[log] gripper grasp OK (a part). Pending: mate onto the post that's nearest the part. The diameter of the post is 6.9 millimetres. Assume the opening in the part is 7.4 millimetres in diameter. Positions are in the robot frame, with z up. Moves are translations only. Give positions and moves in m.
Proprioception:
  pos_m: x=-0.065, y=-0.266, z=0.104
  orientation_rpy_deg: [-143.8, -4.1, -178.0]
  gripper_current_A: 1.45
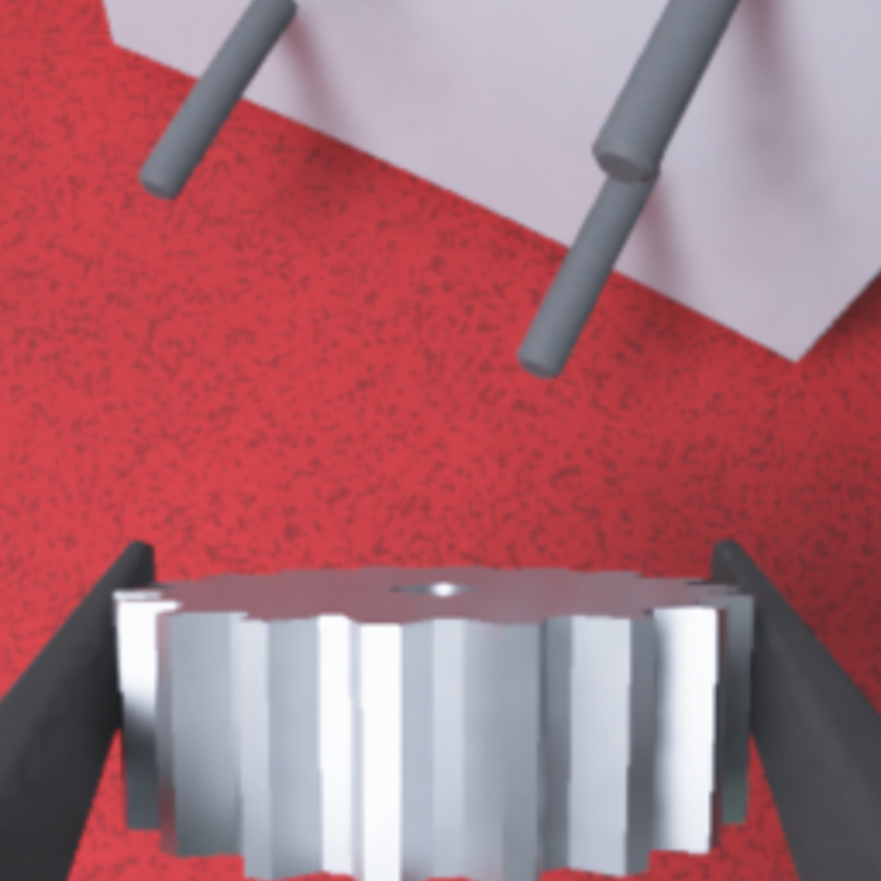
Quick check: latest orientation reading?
[-143.8, -4.1, -178.0]
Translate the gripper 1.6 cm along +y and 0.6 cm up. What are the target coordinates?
x=-0.065, y=-0.250, z=0.110
